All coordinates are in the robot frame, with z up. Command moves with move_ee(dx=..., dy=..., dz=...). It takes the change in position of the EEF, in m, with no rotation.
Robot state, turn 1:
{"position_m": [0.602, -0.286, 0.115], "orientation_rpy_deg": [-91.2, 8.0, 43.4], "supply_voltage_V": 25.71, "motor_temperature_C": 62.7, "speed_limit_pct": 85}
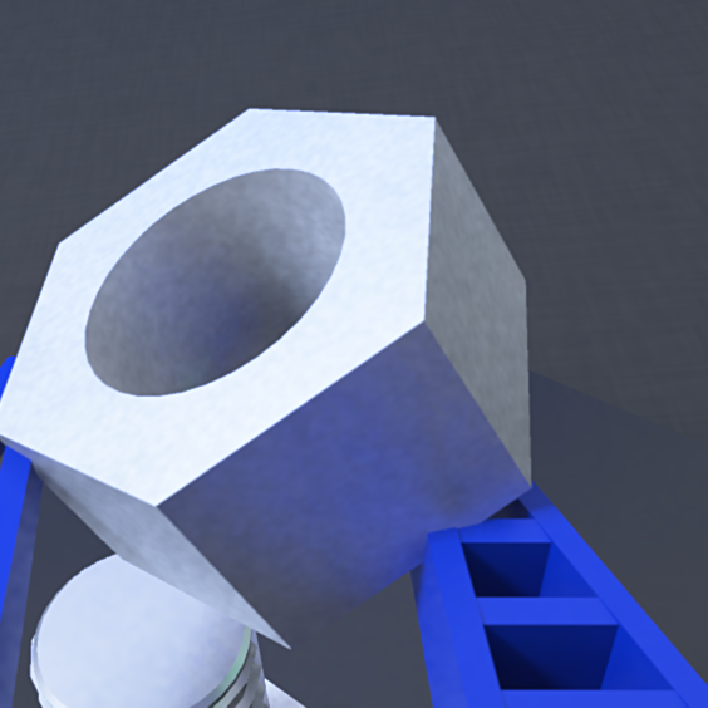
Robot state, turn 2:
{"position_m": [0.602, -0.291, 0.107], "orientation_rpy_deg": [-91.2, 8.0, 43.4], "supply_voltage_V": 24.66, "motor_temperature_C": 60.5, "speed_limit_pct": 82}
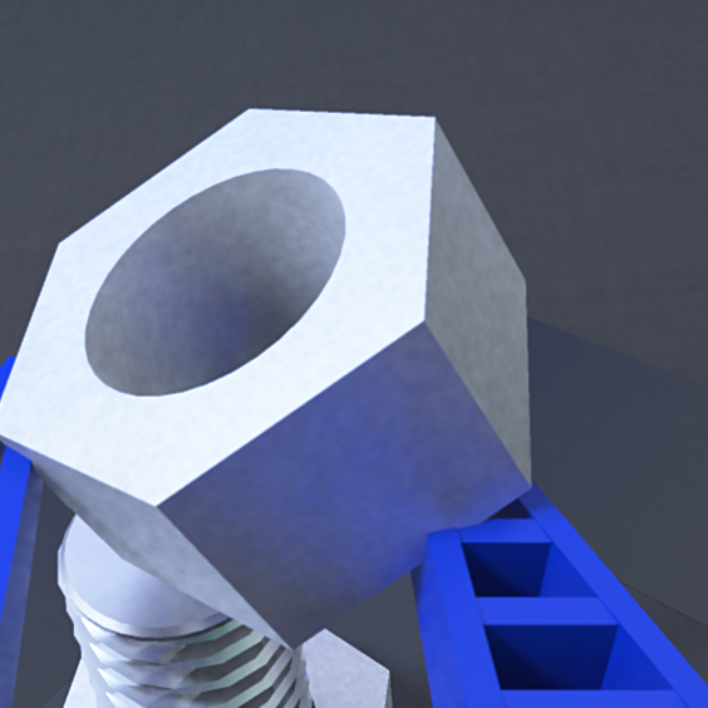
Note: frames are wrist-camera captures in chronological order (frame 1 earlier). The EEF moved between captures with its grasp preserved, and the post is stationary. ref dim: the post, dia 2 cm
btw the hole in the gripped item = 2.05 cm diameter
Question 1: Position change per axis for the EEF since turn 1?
[0.000, -0.005, -0.008]

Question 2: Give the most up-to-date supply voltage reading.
24.66 V
